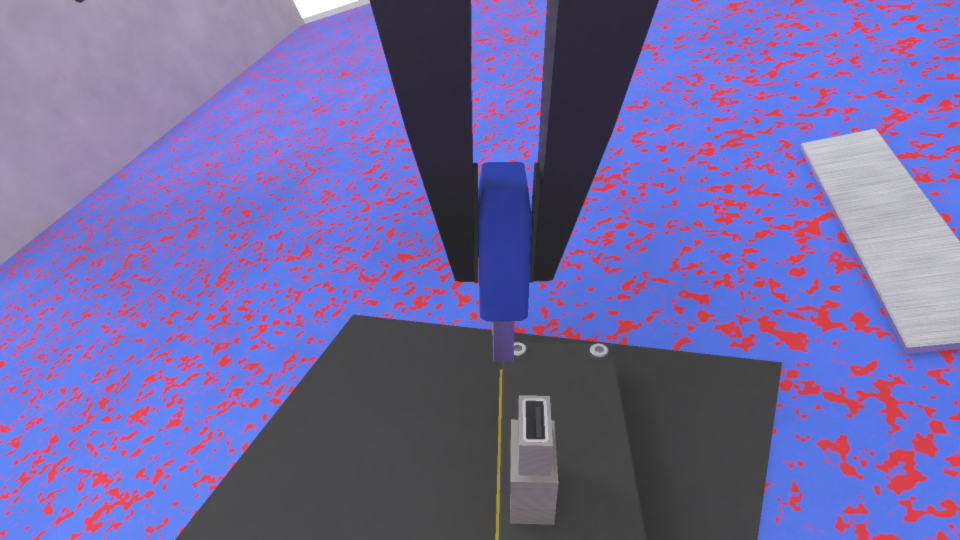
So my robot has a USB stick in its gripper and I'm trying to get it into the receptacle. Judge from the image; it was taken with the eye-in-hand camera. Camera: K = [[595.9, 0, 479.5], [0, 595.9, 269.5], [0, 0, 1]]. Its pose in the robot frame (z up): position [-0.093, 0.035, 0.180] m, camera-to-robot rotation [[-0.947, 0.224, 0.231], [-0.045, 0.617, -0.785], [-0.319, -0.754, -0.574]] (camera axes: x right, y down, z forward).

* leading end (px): (502, 343)

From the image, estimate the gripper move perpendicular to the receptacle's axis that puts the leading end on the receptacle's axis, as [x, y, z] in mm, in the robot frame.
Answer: [-8.0, -2.2, -2.5]
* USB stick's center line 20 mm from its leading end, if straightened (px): (502, 274)
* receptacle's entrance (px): (535, 419)

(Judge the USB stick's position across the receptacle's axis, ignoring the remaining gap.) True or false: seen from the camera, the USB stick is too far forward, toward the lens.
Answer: True

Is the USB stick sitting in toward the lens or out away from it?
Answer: in
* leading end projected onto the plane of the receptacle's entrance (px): (502, 425)

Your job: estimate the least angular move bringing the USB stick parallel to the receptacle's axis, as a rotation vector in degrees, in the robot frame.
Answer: [-3, 0, -1]
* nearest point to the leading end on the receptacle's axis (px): (539, 337)
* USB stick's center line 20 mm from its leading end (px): (503, 270)

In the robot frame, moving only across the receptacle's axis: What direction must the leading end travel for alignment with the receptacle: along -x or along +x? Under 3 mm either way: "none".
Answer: -x
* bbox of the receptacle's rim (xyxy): [525, 400, 545, 439]

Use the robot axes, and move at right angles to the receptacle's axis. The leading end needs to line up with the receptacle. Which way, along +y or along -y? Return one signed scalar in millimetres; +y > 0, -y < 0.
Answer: -2.2

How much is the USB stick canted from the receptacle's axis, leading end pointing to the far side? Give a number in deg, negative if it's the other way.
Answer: -3

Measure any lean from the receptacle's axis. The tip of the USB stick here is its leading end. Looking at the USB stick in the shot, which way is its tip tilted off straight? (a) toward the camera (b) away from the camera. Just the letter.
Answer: a

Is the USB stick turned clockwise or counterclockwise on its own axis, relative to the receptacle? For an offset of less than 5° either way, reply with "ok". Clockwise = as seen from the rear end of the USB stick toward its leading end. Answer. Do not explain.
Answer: ok

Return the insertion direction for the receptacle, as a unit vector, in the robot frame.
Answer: [0.30, 0.00, -0.96]
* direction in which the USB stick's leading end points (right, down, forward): [0.01, 0.82, 0.57]
